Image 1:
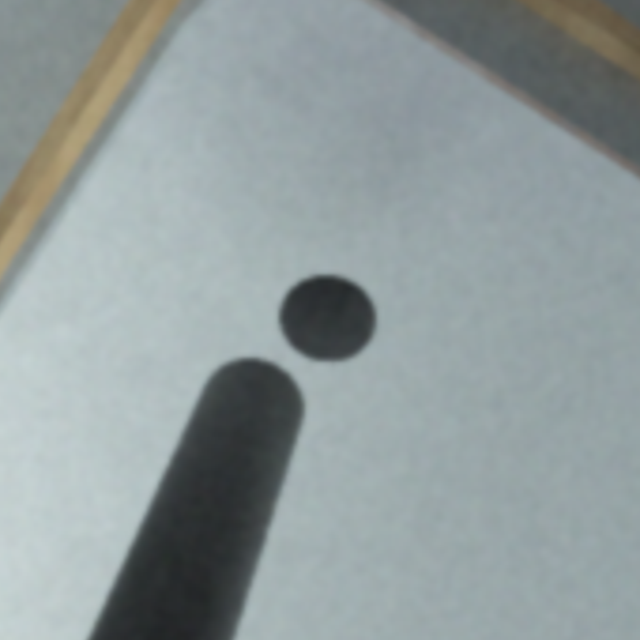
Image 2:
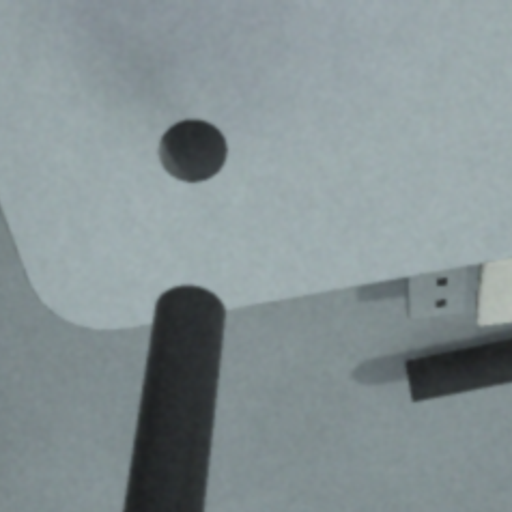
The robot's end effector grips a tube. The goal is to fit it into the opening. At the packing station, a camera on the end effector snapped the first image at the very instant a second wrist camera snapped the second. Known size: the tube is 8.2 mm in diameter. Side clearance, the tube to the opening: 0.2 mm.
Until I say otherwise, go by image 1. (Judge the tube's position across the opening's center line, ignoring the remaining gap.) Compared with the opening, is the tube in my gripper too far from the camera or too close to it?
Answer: It's too close to the camera.
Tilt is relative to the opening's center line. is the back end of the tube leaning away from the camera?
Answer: no
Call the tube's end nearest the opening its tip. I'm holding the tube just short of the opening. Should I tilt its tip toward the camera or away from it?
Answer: Toward the camera.
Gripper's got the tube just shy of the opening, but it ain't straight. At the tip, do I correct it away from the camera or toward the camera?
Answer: Toward
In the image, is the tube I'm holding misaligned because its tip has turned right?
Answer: Yes
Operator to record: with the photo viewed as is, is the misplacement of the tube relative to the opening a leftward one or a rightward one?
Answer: Leftward
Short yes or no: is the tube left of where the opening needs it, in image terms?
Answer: Yes
